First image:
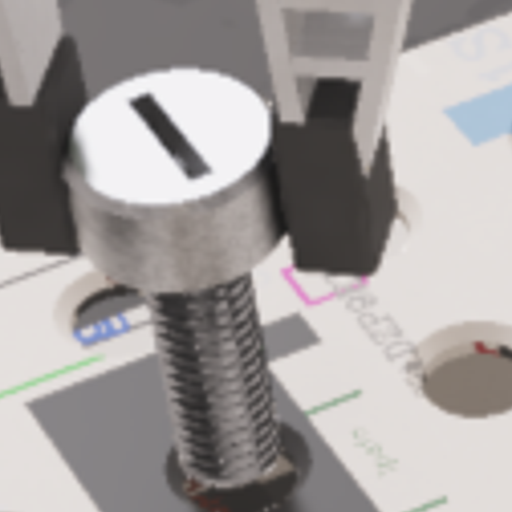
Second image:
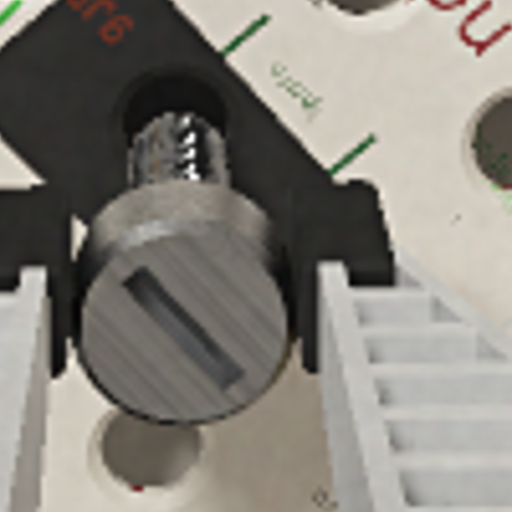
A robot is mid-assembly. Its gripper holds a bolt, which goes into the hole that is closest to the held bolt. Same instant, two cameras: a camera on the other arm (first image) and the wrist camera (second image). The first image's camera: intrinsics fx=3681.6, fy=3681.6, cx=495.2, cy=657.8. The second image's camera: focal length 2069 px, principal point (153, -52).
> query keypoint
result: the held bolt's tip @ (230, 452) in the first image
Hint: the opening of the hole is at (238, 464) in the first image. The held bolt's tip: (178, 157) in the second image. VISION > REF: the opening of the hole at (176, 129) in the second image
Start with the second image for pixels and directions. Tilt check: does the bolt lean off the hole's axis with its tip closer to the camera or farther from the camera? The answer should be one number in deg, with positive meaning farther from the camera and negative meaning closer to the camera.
-2
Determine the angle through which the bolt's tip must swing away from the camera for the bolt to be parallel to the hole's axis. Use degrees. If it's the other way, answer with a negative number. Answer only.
2
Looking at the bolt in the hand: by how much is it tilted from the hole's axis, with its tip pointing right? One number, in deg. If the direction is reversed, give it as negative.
3
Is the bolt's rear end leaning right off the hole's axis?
No
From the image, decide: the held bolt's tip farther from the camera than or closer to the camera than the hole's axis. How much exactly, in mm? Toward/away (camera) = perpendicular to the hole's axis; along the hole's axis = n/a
Farther, 1.5 mm
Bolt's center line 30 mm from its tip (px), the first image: (170, 142)
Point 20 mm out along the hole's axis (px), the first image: (213, 261)
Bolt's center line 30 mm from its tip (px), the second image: (183, 324)
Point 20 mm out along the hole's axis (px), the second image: (190, 218)
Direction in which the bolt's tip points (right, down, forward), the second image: [0.00, -0.27, 0.96]
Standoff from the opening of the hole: 2.7 mm
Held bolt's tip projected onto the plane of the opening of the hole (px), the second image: (177, 146)
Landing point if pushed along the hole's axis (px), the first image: (234, 478)
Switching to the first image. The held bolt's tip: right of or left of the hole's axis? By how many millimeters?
Left, 0.4 mm
